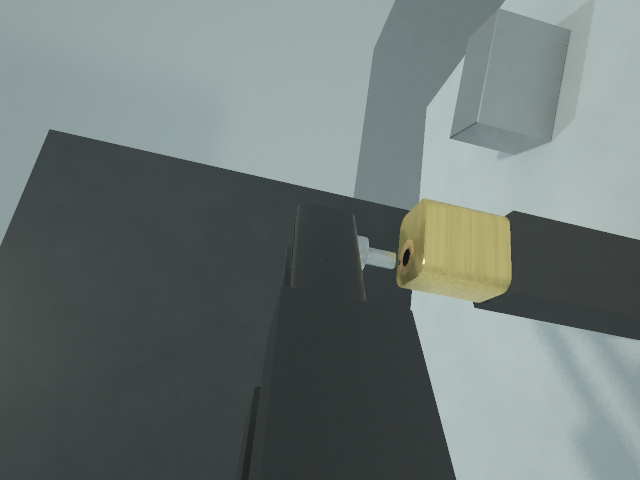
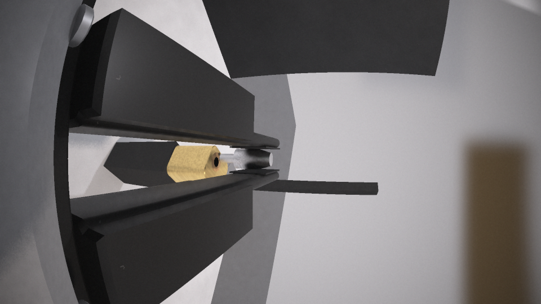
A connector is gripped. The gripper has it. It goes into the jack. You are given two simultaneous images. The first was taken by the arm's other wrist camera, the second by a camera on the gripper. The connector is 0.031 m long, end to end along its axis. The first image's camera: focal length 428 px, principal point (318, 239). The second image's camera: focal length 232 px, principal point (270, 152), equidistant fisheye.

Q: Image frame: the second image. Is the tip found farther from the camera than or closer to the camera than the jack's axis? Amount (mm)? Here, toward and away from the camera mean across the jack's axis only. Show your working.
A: The second image: tip at (220, 158), jack at (216, 162)
The first image: tip at (395, 261), jack at (406, 257)
Let g be the gap along the axis, d the offset away from the second image's camera, and s the offset downward in the second image
s ≈ -2.4 mm
In the second image it looks 2.4 mm out along the axis: 0.88 g + 0.48 d = 2.4
In the first image it looks 2.1 mm across the axis (down is positive): -0.57 d - 0.82 s = 2.1
Solving: g = 2.9 mm, d = -0.2 mm
=> Closer, 0.2 mm
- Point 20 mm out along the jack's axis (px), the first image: (346, 244)
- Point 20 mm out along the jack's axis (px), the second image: (247, 163)
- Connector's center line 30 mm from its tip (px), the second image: (268, 159)
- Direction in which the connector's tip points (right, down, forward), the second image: [-0.96, -0.02, 0.26]
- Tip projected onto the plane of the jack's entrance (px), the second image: (216, 158)
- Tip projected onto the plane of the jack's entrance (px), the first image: (403, 263)
